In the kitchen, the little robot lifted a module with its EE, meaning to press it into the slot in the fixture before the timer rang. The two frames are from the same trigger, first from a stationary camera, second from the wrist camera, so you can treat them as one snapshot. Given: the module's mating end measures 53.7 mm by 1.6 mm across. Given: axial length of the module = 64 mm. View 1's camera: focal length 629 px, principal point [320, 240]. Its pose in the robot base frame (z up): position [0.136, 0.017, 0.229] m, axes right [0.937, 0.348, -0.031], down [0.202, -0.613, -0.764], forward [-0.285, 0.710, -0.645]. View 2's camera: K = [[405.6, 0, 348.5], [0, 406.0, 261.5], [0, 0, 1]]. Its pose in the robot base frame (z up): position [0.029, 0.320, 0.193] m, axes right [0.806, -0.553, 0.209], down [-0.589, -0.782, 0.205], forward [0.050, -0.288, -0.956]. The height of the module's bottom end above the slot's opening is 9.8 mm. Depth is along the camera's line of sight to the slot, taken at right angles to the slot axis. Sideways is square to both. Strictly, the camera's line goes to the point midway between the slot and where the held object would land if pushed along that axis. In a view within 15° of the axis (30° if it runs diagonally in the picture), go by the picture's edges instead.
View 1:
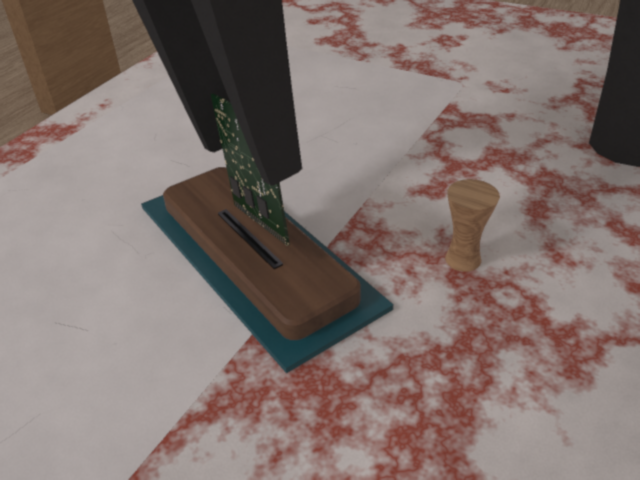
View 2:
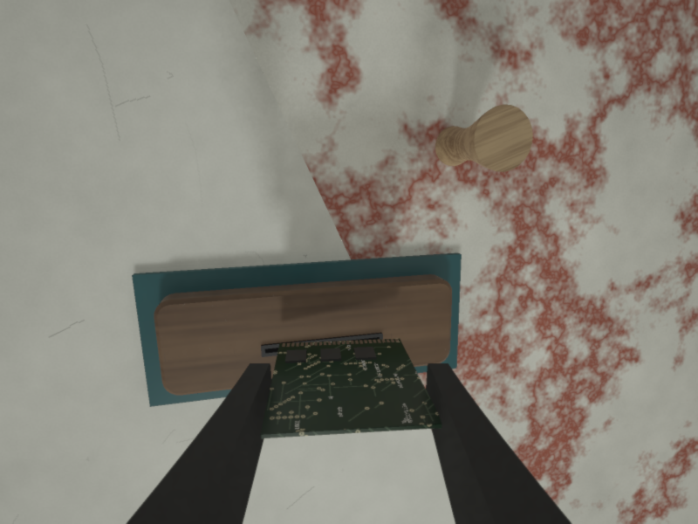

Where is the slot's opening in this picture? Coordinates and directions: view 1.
[248, 236]
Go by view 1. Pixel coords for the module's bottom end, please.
[260, 224]
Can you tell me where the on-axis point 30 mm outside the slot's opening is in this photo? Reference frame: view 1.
[242, 190]
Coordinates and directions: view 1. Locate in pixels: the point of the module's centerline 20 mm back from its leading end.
[254, 190]
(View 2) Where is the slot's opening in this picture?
[323, 345]
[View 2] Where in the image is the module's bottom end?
[340, 342]
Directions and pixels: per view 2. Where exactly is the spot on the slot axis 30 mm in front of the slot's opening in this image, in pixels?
[335, 375]
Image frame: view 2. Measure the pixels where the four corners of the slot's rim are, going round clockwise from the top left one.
[265, 348], [379, 337], [379, 341], [265, 353]
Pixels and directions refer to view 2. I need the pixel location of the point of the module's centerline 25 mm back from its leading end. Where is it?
[344, 368]
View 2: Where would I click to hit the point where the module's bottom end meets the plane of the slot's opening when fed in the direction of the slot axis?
[336, 334]
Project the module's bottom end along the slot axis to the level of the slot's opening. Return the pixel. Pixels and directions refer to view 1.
[262, 238]
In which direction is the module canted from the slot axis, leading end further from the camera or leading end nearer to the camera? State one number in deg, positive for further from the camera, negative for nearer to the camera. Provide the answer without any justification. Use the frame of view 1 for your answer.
-7
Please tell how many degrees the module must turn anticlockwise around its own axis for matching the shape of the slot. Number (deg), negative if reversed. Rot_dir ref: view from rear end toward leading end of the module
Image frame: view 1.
1
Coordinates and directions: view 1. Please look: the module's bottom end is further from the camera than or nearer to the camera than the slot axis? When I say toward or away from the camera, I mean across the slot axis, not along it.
nearer
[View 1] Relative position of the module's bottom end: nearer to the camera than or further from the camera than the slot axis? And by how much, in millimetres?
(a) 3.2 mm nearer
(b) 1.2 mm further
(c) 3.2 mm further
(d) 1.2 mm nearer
a
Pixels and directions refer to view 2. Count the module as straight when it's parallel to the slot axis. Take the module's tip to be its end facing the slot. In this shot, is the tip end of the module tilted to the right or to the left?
It's tilted to the right.
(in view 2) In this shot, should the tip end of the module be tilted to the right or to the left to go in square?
It should be tilted to the left.
